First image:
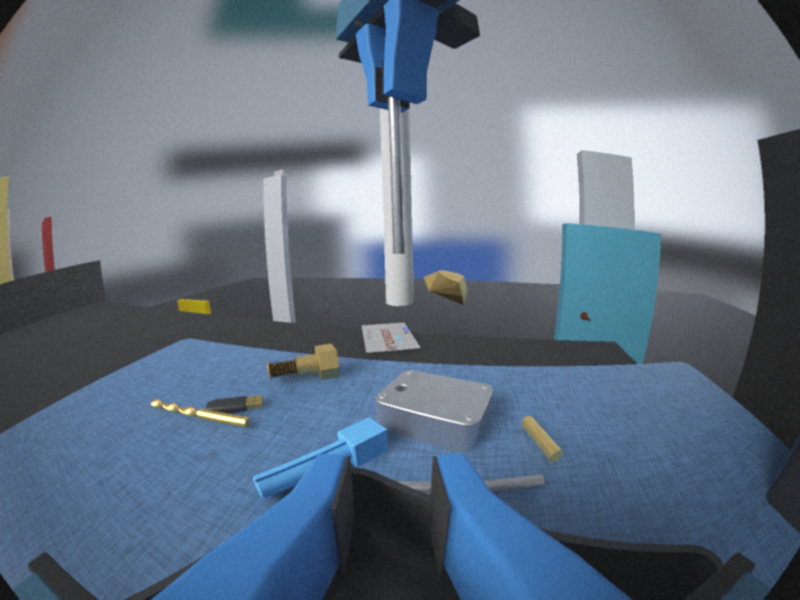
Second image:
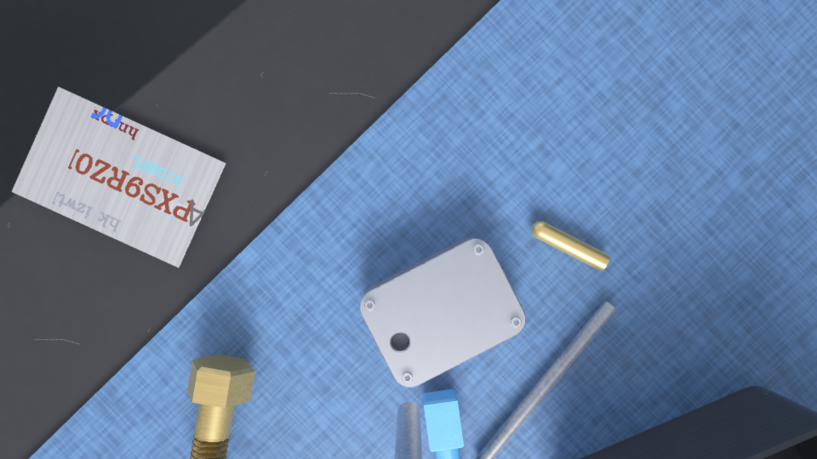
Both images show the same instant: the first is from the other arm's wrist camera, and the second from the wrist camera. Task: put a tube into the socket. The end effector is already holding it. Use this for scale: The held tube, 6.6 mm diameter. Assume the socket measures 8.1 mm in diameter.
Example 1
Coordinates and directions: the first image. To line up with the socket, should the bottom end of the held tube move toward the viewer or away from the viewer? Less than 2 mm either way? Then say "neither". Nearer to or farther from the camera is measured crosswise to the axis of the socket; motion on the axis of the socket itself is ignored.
away
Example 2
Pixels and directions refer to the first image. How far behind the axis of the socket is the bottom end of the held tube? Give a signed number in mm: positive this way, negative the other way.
-4.2
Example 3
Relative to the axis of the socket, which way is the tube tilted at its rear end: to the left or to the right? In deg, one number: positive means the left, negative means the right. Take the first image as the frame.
0
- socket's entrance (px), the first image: (401, 387)
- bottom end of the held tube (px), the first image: (398, 253)
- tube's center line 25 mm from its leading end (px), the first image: (397, 207)
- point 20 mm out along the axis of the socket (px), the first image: (400, 359)
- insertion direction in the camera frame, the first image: [0.03, 0.97, 0.24]
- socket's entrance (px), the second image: (400, 342)
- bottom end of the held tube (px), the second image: (408, 413)
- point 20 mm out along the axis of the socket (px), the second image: (399, 353)
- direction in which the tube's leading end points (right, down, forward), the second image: [0.00, -0.02, 1.00]
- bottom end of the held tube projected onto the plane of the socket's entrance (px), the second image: (408, 346)
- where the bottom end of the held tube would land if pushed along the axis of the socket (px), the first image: (401, 391)
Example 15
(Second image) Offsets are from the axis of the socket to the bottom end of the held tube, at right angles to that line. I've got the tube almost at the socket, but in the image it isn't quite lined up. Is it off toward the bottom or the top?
bottom
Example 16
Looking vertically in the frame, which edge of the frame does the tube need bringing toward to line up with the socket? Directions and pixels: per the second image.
The top edge
